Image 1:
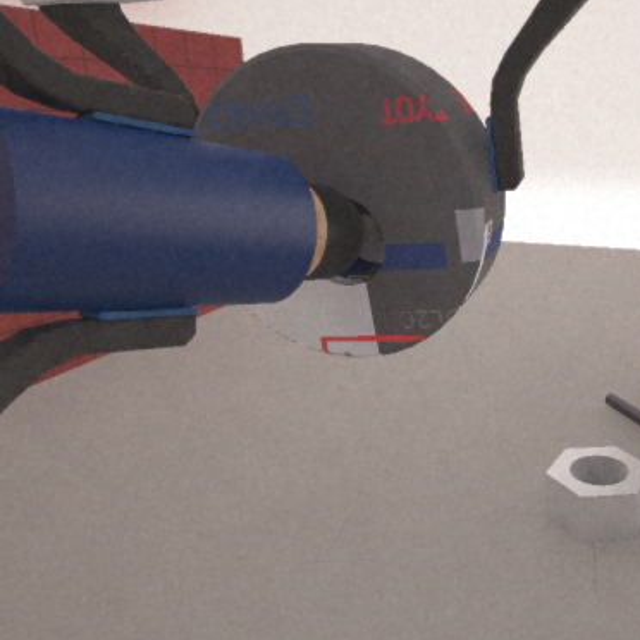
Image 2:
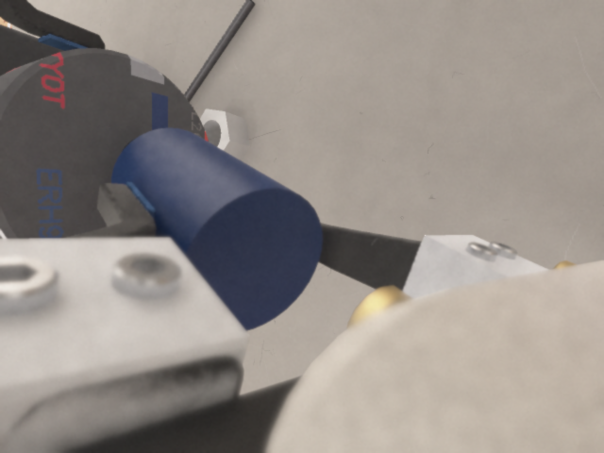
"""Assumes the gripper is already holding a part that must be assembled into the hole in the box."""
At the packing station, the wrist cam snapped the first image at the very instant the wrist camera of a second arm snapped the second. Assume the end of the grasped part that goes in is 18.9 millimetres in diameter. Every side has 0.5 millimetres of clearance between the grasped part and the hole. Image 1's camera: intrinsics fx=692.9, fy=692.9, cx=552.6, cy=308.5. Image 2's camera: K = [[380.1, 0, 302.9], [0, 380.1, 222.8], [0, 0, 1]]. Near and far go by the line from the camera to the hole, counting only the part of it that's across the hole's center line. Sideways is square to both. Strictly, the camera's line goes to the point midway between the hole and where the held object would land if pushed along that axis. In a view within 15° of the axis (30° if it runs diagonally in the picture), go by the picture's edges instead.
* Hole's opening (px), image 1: x=341, y=241
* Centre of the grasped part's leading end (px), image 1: x=336, y=233
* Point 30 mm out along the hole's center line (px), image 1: x=261, y=287
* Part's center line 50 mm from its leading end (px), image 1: x=66, y=215
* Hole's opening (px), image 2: x=149, y=170
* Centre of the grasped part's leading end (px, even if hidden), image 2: x=150, y=163
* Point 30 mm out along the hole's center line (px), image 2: x=222, y=168
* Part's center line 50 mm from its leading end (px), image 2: x=228, y=236
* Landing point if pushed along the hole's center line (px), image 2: x=141, y=164
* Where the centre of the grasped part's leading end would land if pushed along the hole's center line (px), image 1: x=345, y=228

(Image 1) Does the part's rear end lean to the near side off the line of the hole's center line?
No

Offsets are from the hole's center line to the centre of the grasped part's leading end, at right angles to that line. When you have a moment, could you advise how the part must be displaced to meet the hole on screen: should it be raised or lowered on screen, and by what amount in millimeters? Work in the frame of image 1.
Lowered, 1.9 mm

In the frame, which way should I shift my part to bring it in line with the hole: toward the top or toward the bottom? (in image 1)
bottom

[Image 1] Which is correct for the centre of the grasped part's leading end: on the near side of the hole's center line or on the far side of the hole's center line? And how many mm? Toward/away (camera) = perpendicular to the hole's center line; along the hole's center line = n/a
Near side, 2.5 mm

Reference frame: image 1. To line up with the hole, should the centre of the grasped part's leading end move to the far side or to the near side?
Far side

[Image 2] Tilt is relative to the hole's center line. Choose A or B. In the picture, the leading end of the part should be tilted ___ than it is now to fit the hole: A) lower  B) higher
A

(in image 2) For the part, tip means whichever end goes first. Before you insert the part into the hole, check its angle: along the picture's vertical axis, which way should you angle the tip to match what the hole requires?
Down

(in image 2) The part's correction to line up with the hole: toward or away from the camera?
Away

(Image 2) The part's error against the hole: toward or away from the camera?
Toward
